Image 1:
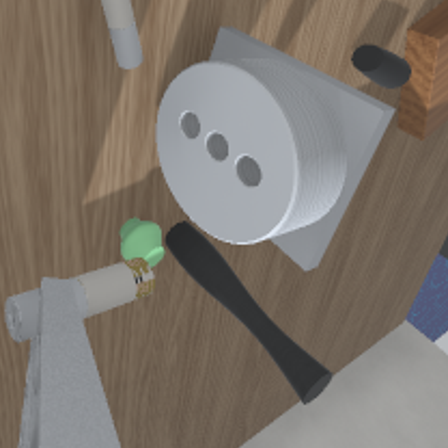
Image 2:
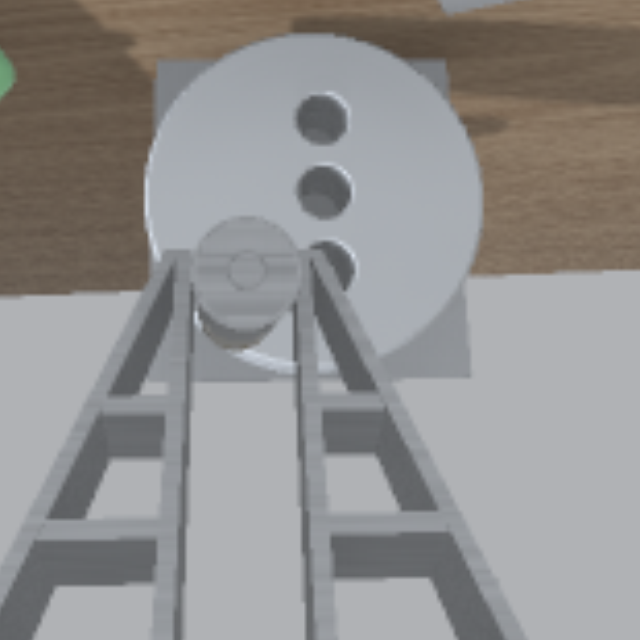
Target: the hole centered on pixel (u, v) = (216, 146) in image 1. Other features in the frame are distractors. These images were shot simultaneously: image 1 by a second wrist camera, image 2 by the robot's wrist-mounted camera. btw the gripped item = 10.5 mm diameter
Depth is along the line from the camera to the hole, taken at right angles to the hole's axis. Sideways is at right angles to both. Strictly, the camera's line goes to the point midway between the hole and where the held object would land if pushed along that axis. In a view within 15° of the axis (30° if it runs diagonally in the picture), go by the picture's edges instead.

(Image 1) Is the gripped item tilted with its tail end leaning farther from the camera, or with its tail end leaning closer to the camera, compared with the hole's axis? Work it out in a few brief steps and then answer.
Tip at (143, 275)
30 mm back along its center line: (59, 304)
If it were straight, that would be at (57, 304)
The difference has a component of 1.8 px closer to the camera
At about 1.57 px/mm, that's 1.8 / 1.57 = 1.1 mm
Its tail end leans asin(1.1 / 30) = 2° that way, so its tip points farther from the camera
Answer: closer

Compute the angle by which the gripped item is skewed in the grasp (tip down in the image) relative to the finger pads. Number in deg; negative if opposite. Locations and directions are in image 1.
2

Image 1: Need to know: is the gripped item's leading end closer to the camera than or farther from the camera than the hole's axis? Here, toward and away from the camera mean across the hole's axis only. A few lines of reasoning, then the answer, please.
Image 1: tip at (143, 275), hole at (216, 146)
Image 2: tip at (236, 311), hole at (325, 190)
Let g be the gap along the axis, d the offset away from image 1's camera, and s the offset downward in image 1
s ≈ 33.8 mm
In image 1 it looks 30.2 mm out along the axis: 0.7 g + 0.71 d - 0.09 s = 30.2
In image 2 it looks -5.8 mm across the axis (right is positive): -0.94 d - 0.33 s = -5.8
Solving: g = 53.3 mm, d = -5.7 mm
Answer: closer
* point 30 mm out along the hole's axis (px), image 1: (157, 157)
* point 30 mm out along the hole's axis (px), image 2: (339, 151)
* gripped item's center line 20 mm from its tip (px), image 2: (239, 297)
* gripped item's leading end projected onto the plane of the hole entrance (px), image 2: (238, 340)
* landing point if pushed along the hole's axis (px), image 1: (260, 235)
